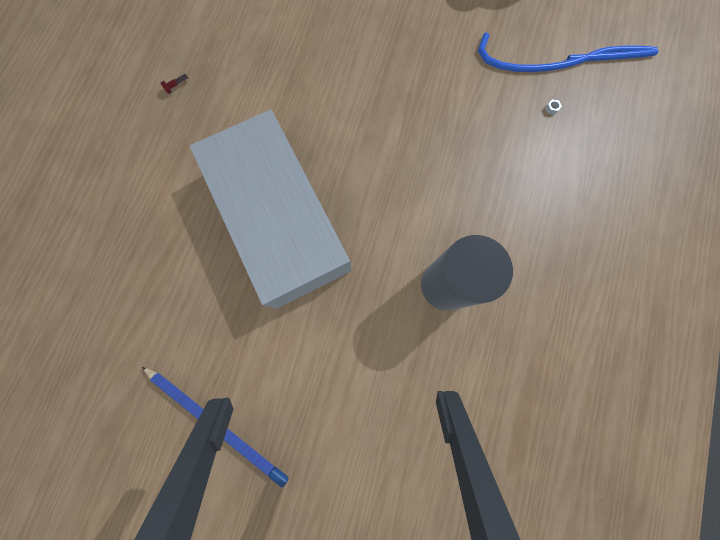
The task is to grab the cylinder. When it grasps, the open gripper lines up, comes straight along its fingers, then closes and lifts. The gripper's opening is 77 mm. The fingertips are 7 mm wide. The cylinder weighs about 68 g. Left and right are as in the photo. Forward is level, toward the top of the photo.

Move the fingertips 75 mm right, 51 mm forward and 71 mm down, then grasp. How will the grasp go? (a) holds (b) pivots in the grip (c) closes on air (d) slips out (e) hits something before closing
a

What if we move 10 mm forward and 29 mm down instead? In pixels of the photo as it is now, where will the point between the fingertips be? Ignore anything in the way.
[339, 364]
